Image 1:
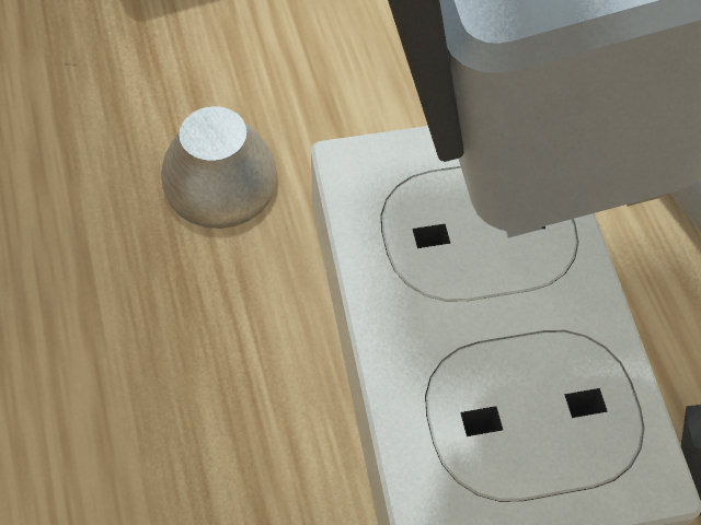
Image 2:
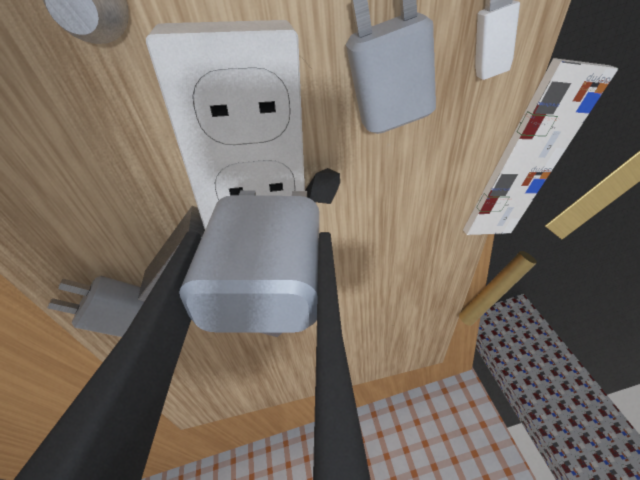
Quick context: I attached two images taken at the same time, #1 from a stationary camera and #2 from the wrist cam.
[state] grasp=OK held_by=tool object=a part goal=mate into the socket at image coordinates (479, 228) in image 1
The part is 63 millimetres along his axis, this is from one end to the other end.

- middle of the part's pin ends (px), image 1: [581, 210]
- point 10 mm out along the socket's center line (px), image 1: [485, 204]
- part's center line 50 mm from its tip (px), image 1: [581, 27]
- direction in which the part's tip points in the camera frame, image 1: [0.19, 0.47, 0.86]
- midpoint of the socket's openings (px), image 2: [243, 109]
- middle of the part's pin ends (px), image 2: [274, 194]
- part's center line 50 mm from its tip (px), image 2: [256, 281]
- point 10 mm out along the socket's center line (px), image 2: [244, 117]
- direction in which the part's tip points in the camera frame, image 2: [0.00, -0.67, 0.74]
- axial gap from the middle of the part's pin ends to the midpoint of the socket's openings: 39.2 mm
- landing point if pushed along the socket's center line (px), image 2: [266, 151]
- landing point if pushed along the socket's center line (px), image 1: [542, 310]
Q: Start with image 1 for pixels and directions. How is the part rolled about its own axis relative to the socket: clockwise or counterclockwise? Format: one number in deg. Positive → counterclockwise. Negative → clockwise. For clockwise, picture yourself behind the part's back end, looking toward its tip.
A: 0
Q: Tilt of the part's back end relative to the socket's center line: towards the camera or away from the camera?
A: towards
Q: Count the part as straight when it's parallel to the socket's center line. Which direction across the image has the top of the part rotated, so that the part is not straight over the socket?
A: Left
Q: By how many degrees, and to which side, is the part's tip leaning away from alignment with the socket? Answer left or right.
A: 11 degrees, right
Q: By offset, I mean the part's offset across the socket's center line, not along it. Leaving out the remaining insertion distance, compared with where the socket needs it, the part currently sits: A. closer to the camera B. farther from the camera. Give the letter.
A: A
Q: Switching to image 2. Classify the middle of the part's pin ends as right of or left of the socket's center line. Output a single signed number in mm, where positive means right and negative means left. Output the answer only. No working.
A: +8.1
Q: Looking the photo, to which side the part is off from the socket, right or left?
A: Right
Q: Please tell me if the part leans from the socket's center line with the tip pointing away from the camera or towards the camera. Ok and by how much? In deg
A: away, 1°
